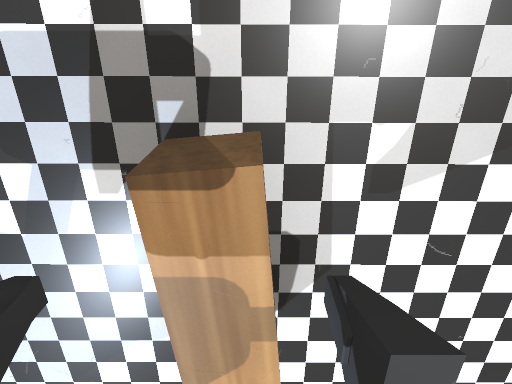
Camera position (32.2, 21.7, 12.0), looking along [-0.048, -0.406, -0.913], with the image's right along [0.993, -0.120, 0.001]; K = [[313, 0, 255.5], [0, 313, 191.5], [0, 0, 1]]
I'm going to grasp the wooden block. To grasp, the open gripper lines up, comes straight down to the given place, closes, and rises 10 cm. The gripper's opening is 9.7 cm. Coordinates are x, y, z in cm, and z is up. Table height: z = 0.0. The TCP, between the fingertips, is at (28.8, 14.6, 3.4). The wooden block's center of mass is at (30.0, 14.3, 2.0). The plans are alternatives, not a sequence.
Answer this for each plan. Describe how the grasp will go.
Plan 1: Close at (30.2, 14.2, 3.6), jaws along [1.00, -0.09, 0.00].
It's held firmly, and lifts cleanly.
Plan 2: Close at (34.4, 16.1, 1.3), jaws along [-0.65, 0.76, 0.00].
A finger catches its edge, and pushes it aside.
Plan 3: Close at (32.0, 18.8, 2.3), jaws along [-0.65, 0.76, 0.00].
It slips out as the fingers close.
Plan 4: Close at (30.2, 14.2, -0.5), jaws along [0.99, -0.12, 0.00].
A finger hits the table on the way in.
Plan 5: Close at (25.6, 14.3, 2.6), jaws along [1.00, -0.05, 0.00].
A finger hits the wooden block on the way in.
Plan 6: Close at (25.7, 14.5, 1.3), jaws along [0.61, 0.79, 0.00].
A finger hits the wooden block on the way in.
